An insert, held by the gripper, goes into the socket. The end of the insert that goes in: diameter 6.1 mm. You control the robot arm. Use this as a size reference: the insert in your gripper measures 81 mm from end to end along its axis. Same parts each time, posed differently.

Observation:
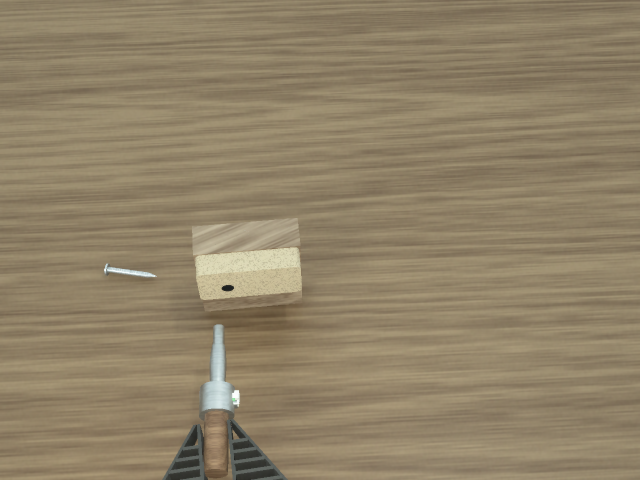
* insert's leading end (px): [218, 327]
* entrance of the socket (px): [227, 288]
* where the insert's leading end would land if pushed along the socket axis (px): [217, 289]
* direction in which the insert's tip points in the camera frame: [-0.04, -0.81, 0.58]

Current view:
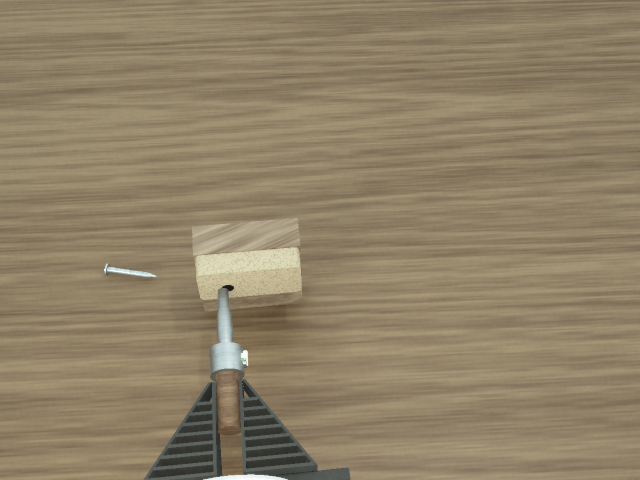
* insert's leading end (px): [222, 290]
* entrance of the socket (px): [227, 288]
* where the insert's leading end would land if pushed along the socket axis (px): [222, 288]
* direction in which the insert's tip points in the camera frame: [-0.10, -0.83, 0.55]

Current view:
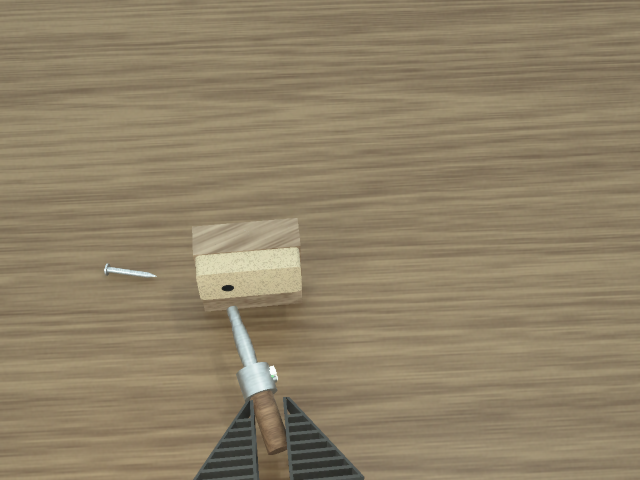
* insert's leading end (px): [231, 308]
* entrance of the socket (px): [227, 288]
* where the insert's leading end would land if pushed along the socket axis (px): [230, 287]
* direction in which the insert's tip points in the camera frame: [-0.34, -0.86, 0.39]

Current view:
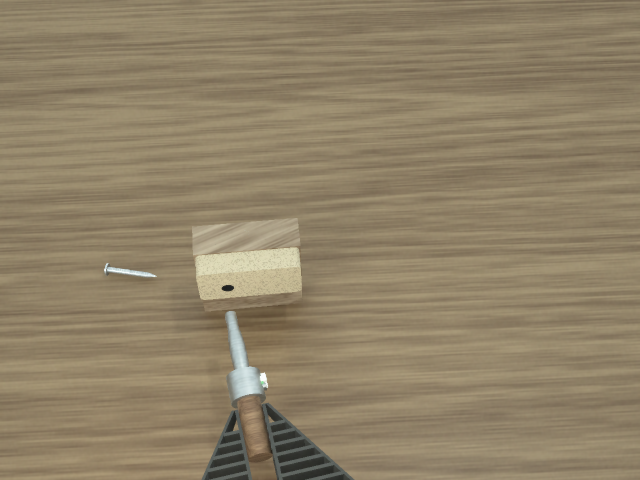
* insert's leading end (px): [230, 313]
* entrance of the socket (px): [227, 288]
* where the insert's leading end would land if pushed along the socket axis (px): [228, 284]
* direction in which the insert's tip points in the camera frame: [-0.24, -0.82, 0.52]

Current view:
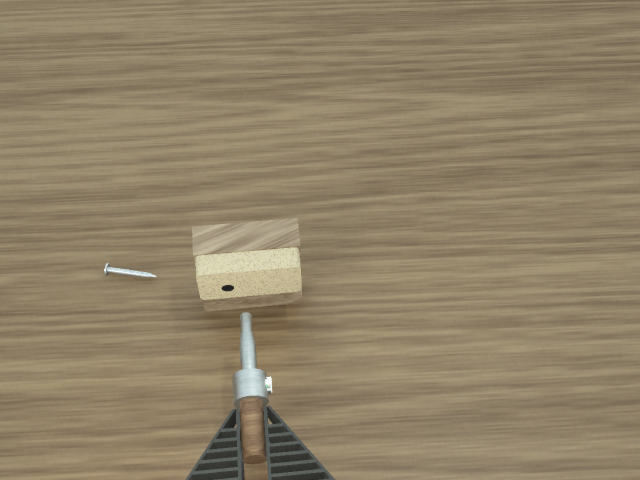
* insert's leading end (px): [245, 314]
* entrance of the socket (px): [227, 288]
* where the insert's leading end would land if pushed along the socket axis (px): [243, 287]
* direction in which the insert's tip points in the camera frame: [-0.10, -0.82, 0.56]
